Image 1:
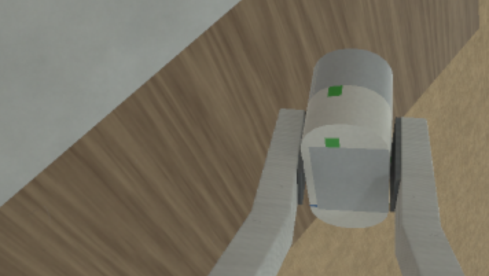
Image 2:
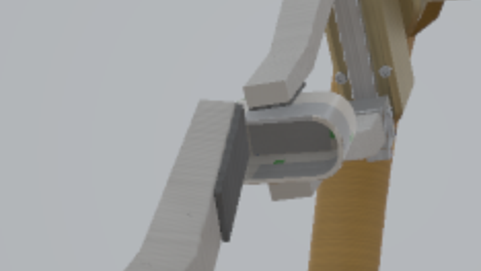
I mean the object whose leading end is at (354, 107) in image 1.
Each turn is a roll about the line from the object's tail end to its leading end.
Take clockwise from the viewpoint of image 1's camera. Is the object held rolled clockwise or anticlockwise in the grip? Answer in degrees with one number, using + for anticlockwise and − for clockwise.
5
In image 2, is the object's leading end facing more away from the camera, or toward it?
toward
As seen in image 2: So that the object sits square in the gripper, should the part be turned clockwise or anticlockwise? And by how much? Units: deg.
anticlockwise, 5°
